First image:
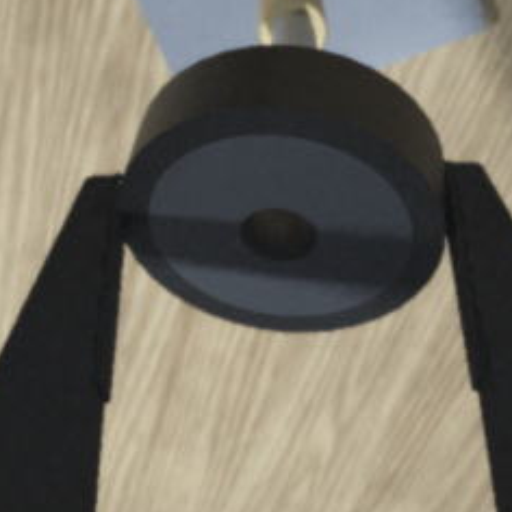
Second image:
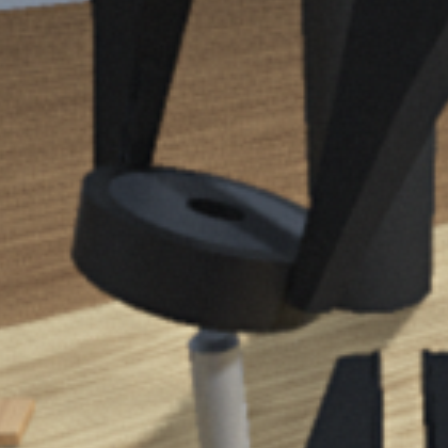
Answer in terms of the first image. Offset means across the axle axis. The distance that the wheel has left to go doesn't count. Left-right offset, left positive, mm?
2.1 mm
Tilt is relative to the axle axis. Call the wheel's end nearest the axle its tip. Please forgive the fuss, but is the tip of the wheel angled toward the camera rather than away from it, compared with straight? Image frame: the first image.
Yes
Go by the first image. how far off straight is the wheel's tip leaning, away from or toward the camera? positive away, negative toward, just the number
-15°
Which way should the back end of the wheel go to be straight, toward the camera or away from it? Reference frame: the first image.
Toward the camera, by 15°.
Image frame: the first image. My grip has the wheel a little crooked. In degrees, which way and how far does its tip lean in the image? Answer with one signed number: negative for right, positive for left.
-9°
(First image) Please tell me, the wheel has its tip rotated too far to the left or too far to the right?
Too far to the right.
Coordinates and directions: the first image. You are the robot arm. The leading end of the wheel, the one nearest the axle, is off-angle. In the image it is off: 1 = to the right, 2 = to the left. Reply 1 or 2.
1
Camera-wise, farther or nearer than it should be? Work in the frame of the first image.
Nearer
